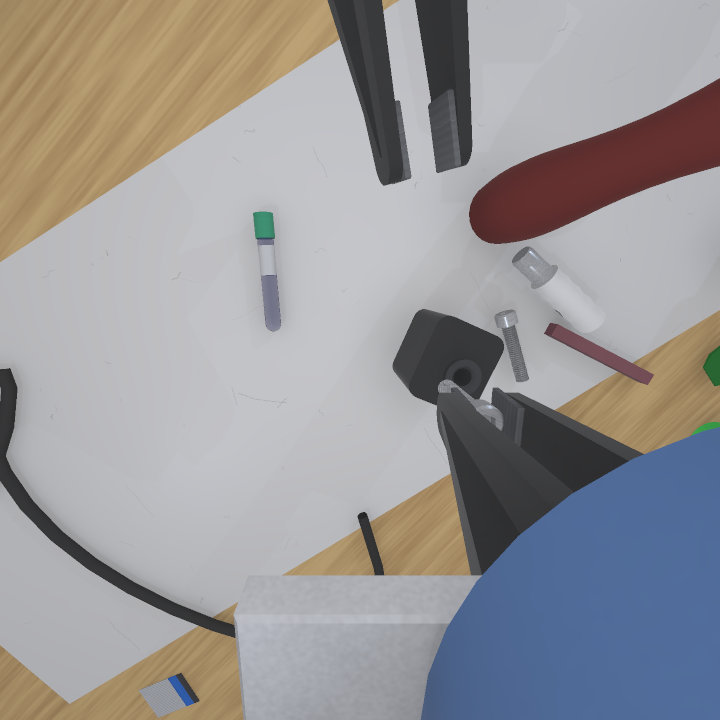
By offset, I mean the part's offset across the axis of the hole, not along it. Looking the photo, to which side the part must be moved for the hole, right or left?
Right
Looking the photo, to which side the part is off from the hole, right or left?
Left
